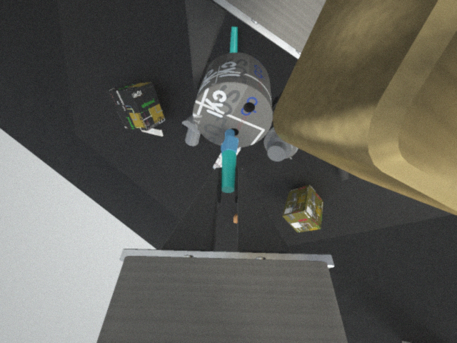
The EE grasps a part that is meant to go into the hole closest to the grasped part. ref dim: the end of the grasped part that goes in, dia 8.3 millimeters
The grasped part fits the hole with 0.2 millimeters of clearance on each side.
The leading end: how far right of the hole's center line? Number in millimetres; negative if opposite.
-3

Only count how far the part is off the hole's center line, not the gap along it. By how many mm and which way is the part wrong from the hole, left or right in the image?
3 mm left

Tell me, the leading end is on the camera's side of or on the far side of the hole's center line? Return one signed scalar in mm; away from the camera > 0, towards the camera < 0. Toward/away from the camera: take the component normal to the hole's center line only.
1

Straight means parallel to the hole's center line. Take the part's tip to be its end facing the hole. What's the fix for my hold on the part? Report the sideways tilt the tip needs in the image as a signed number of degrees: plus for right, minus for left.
4°

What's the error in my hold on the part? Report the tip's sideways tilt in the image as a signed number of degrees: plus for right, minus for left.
-4°
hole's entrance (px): (233, 132)
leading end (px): (229, 132)
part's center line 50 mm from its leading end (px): (228, 181)
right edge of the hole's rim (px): (238, 132)
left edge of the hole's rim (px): (228, 131)
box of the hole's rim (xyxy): [228, 128, 238, 135]
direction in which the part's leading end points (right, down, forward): [0.03, -0.81, 0.58]
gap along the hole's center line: 0 mm
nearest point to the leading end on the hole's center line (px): (233, 132)
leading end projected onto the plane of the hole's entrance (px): (229, 132)
